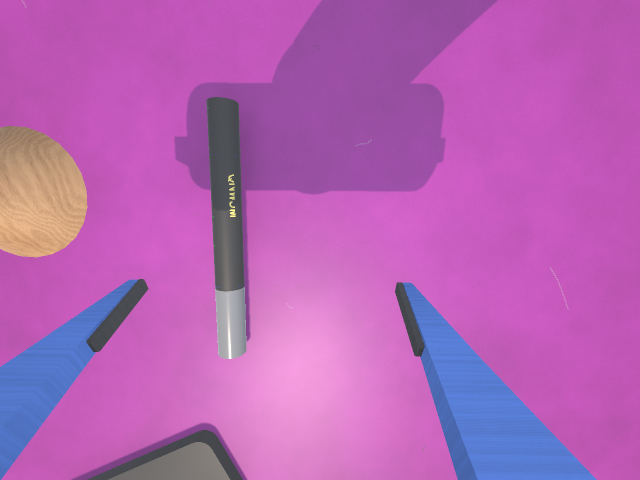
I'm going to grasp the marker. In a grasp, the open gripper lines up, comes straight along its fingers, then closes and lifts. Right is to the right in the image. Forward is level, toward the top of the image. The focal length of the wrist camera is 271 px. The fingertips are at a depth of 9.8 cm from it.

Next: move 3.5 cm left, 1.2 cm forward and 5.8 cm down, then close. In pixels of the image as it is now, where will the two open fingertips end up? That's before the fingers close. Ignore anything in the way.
(150, 231) and (307, 233)

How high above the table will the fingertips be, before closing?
0.6 cm

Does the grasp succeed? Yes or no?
Yes

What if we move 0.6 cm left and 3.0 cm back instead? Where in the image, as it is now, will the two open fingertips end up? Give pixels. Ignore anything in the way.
(137, 359) and (375, 362)

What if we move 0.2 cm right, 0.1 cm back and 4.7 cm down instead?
(206, 258) and (375, 259)

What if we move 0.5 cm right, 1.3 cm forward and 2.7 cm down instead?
(193, 237) and (392, 239)

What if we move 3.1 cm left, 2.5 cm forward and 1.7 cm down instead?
(92, 211) and (310, 213)
